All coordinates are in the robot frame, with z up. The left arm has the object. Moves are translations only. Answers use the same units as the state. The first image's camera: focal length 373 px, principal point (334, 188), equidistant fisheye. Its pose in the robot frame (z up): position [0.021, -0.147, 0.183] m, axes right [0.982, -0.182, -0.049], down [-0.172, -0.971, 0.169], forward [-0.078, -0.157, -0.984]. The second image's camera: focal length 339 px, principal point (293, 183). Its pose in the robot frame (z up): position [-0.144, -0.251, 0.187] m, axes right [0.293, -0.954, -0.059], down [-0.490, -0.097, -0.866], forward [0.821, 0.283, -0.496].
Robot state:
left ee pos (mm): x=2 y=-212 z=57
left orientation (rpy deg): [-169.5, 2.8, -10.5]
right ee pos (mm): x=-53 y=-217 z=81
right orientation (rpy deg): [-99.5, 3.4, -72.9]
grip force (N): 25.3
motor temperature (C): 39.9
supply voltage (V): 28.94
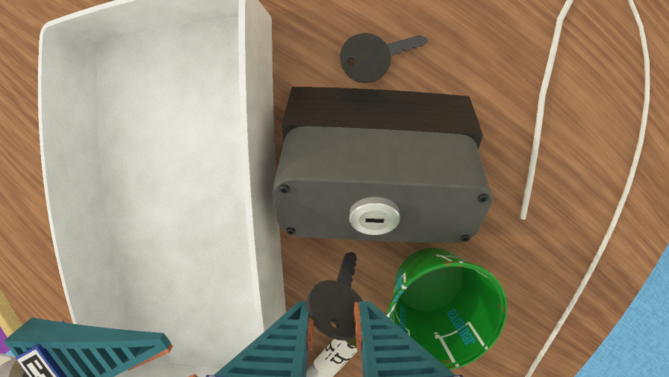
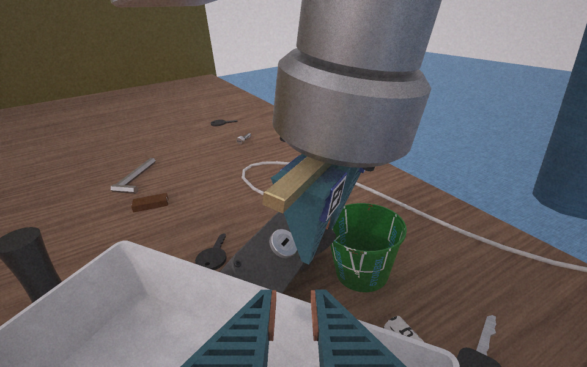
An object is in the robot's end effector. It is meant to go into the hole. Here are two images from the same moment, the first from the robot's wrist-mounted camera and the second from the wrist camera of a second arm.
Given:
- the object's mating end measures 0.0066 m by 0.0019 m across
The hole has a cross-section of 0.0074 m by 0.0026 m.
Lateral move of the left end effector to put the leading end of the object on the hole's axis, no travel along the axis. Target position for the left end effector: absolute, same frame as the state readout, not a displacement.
x=13 y=-197 z=70
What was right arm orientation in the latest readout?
[-99.5, 3.4, -72.9]
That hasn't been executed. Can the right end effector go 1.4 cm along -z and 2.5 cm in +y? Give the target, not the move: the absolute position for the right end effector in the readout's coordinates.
x=-53 y=-192 z=67
